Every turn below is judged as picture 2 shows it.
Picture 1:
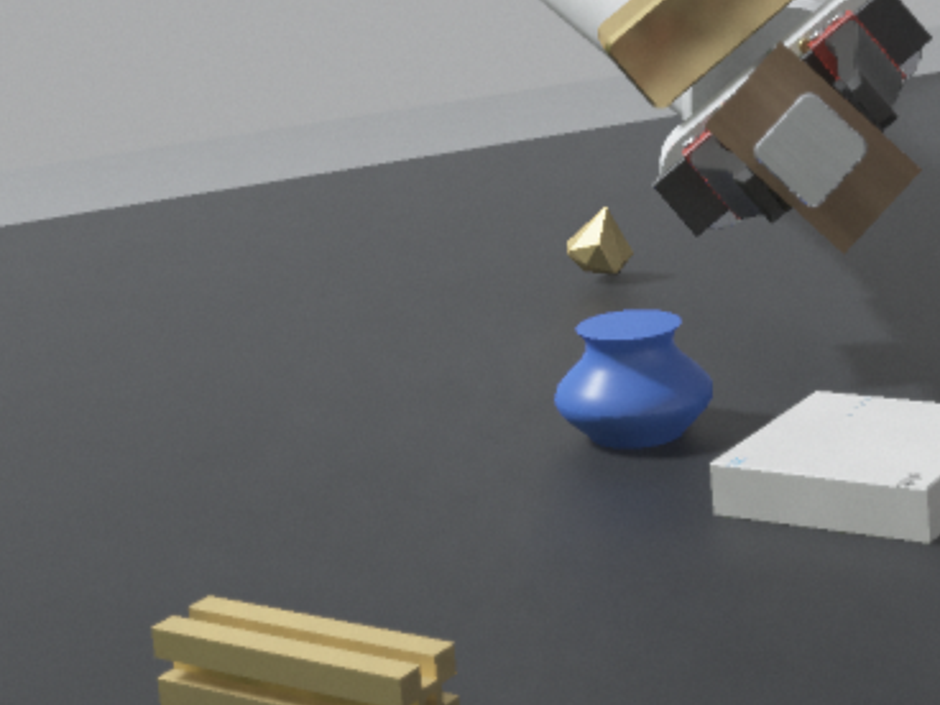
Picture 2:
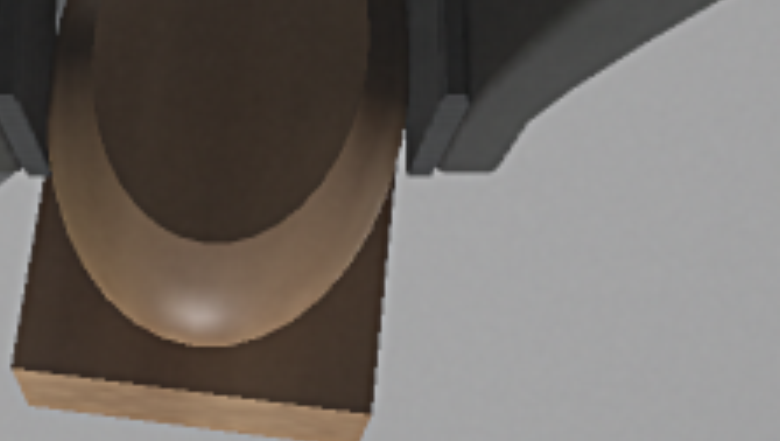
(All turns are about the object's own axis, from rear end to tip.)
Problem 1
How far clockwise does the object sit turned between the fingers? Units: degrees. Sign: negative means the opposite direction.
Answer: 7
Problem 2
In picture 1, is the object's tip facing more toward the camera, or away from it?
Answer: Toward
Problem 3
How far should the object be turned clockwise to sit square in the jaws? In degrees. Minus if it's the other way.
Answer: -7
